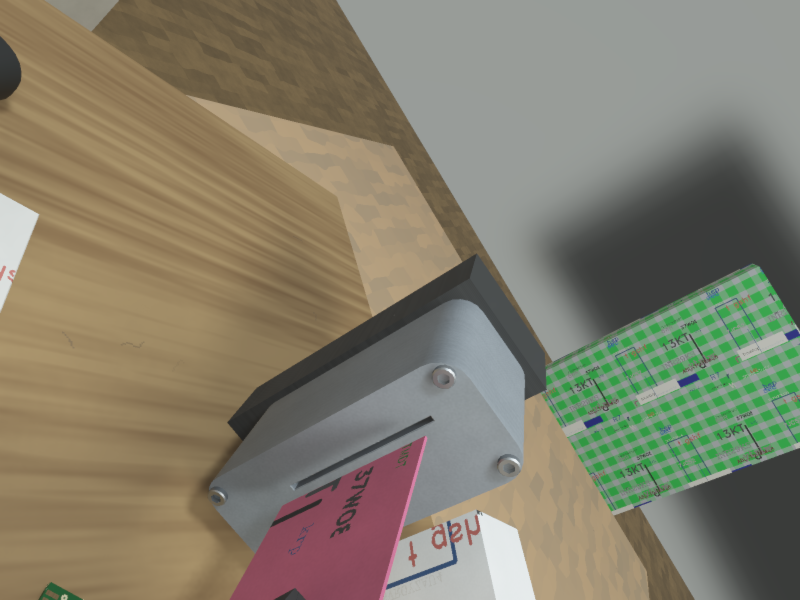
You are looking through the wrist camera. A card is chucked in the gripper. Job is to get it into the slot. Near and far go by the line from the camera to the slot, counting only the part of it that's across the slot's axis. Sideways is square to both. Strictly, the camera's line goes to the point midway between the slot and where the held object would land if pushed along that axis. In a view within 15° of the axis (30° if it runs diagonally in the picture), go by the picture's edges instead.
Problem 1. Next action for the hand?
It's lined up and straight, so guide it straight in.
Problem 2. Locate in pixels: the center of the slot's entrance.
(358, 455)
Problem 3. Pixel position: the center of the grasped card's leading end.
(350, 473)
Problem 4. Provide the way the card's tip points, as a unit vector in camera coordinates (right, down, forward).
[0.21, -0.37, 0.91]
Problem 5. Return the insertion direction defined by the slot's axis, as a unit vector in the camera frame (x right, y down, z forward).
[0.21, -0.37, 0.91]
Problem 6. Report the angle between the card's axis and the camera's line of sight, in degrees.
42 deg
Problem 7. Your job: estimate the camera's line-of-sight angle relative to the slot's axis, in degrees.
41 deg
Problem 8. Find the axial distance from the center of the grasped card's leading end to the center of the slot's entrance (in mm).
9 mm
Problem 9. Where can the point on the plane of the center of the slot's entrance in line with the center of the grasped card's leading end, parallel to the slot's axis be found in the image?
(358, 455)
